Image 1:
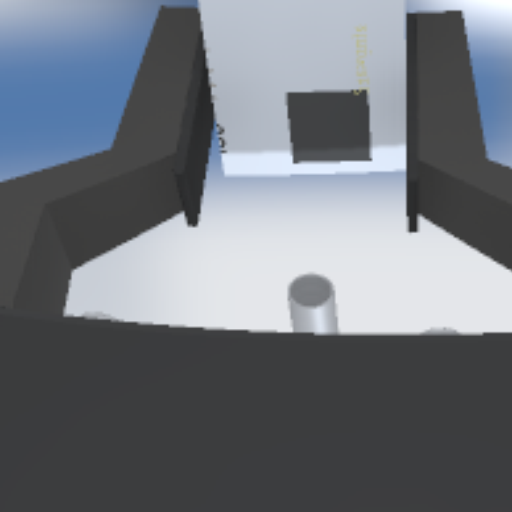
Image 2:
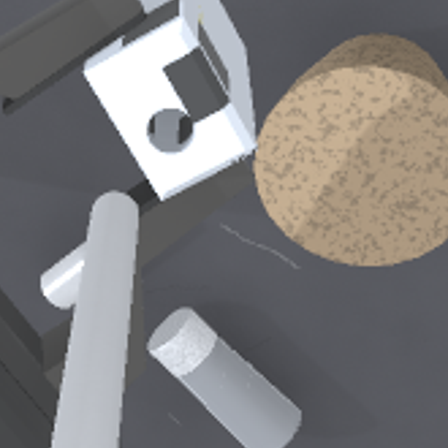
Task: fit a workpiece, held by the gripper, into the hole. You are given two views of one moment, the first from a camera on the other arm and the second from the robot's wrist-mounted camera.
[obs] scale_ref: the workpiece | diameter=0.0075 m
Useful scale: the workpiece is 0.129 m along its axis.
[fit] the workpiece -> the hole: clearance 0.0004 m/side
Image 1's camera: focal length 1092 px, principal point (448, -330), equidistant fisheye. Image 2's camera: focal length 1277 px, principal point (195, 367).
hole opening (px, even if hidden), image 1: (301, 145)
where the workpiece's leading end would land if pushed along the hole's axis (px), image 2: (122, 158)
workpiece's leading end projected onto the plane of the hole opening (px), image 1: (298, 190)
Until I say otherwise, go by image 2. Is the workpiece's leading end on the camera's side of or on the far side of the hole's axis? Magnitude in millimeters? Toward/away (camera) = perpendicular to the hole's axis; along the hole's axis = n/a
far side, 5.9 mm
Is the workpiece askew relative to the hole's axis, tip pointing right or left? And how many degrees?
0°
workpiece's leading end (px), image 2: (115, 213)
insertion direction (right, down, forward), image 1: [0.01, -0.95, -0.32]
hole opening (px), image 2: (170, 131)
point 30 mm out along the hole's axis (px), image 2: (167, 198)
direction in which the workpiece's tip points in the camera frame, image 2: [0.00, -0.50, 0.86]
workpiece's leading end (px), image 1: (310, 290)
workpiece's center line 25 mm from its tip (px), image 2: (106, 284)
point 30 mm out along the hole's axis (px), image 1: (314, 268)
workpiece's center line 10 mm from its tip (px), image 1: (315, 327)
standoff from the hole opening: 24.0 mm
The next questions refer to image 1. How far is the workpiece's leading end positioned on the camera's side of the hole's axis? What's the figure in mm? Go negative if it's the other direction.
9.8
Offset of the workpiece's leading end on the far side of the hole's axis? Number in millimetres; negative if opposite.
-9.8
